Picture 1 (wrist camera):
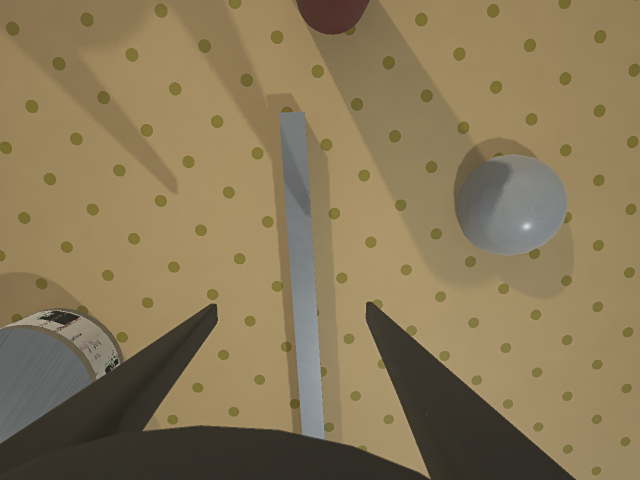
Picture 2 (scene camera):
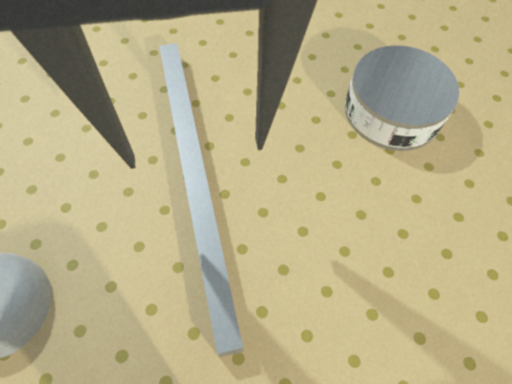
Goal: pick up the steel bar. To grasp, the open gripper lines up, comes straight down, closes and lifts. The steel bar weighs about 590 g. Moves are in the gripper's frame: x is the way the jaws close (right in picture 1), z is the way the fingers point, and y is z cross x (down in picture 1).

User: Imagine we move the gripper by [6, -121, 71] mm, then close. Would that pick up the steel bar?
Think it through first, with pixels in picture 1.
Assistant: Open fingertips: [248, 95] and [361, 95]
Their height above the table: 4 mm
Way in: clear.
Between the pads: nothing. They close 8 mm to the side of it.
Answer: No.

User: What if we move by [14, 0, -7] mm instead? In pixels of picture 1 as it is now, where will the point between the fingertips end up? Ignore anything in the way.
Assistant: [320, 316]

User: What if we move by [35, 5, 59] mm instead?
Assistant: [349, 285]

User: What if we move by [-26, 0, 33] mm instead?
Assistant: [251, 291]

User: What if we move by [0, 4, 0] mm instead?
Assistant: [292, 319]
